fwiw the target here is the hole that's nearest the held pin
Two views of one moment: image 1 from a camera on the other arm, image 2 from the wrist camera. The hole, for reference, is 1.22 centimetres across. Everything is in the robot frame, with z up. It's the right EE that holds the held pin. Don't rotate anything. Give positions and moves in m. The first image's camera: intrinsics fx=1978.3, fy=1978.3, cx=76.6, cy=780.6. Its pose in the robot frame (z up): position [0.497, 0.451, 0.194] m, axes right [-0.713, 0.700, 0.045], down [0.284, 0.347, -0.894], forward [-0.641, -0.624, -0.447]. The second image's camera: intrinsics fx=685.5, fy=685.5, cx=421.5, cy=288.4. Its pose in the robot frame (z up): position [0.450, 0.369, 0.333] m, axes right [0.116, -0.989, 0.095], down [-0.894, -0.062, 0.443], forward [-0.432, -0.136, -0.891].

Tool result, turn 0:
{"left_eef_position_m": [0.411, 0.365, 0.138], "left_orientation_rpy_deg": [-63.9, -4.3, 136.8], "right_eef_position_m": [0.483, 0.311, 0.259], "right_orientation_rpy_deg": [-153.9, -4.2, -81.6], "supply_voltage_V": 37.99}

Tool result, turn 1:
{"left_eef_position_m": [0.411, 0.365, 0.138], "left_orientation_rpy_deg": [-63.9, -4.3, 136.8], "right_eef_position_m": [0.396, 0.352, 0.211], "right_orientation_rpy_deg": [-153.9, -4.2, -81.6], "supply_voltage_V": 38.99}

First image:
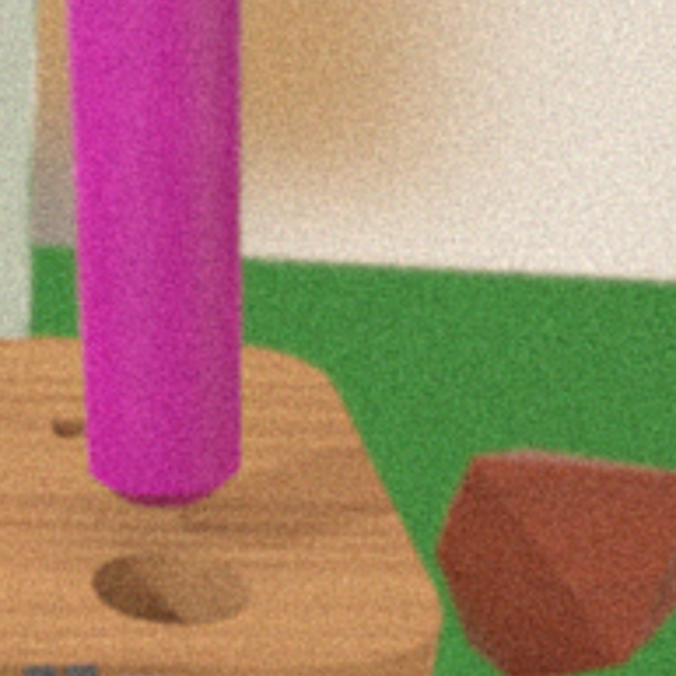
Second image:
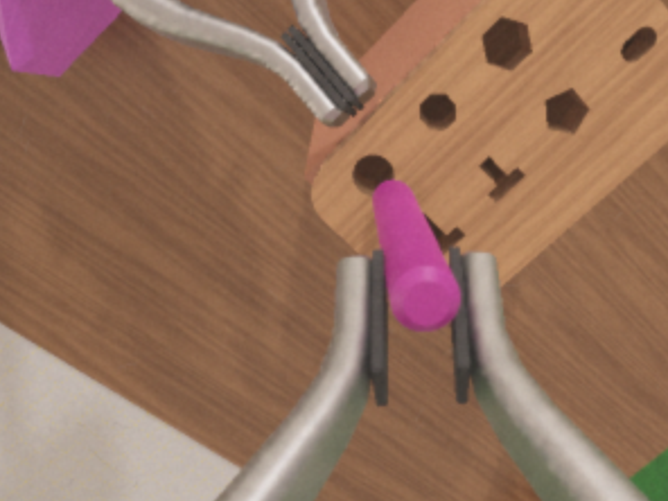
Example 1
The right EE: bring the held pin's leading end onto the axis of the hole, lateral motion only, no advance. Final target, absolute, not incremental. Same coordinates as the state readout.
[0.401, 0.358, 0.210]
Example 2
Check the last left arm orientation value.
[-63.9, -4.3, 136.8]
